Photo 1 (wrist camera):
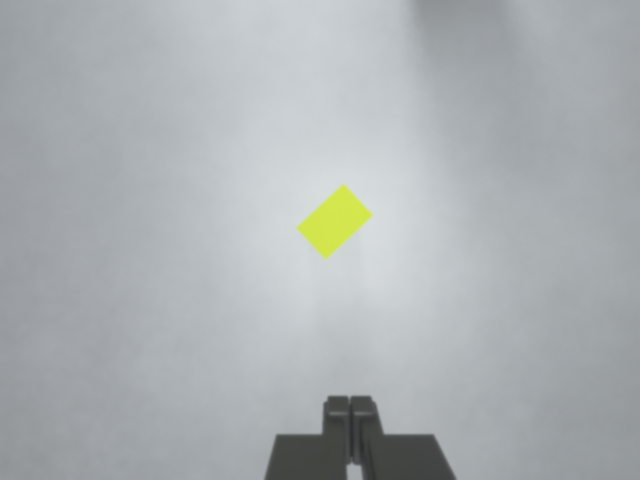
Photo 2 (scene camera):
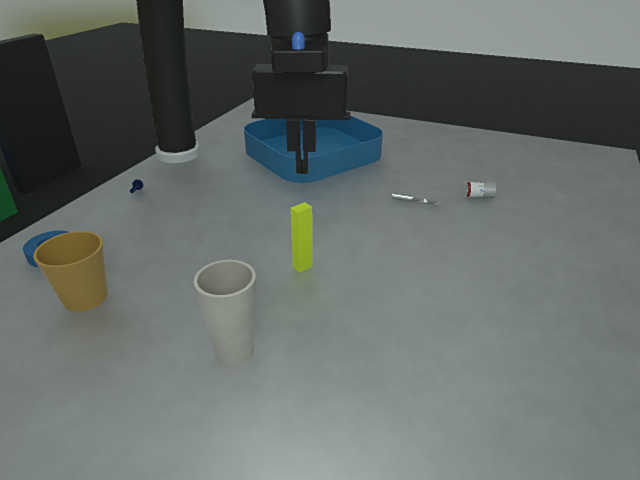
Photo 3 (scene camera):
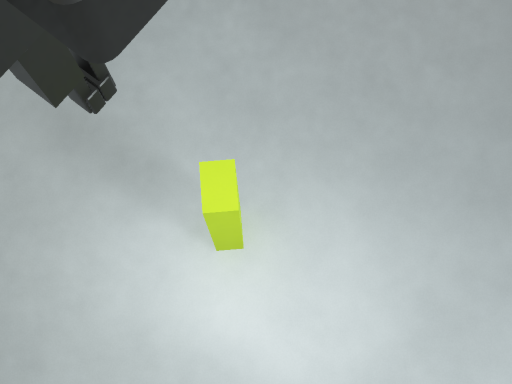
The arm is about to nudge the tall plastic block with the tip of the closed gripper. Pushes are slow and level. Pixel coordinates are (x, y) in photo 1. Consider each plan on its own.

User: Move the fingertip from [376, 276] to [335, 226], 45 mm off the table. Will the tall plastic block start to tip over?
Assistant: Yes.

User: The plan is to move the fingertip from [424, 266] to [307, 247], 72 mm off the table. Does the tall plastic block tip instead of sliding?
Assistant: Yes
